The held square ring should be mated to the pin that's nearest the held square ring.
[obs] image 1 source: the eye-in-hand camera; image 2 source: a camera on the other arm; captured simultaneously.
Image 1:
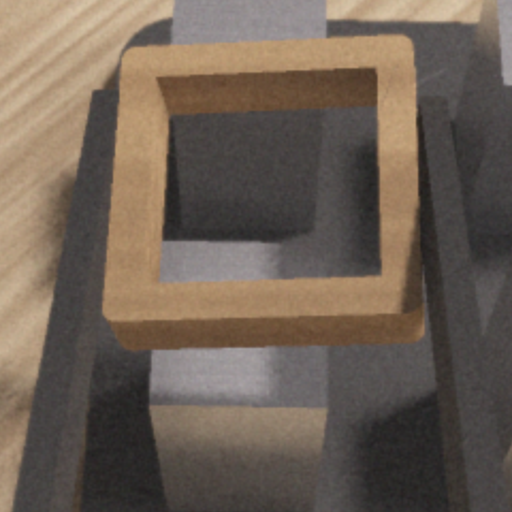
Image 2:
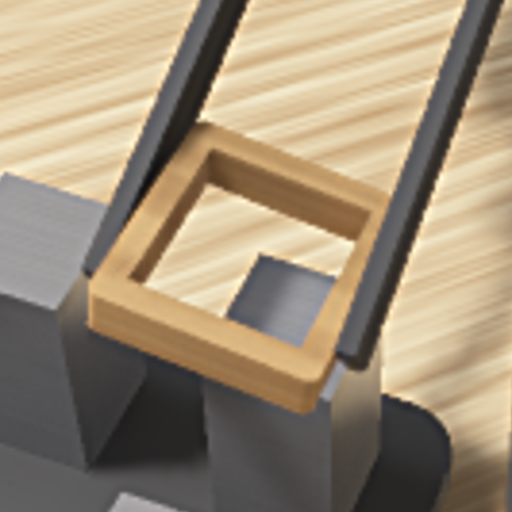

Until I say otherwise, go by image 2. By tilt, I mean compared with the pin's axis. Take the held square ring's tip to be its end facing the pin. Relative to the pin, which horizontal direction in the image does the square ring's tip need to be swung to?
Right
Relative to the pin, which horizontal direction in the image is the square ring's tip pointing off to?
Left
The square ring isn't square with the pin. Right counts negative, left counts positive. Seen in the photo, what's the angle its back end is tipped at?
-7°
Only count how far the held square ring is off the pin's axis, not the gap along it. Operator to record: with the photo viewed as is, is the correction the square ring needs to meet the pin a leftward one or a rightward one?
Rightward
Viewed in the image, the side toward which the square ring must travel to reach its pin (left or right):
Right
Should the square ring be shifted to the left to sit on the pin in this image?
No
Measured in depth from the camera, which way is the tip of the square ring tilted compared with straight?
Away from the camera
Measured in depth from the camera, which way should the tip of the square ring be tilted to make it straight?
Toward the camera
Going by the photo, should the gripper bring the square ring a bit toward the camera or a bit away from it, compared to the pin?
A bit away from the camera, 4.7 mm.
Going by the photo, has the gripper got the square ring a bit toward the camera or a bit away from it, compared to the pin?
A bit toward the camera, 4.7 mm.
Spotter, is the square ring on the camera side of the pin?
Yes
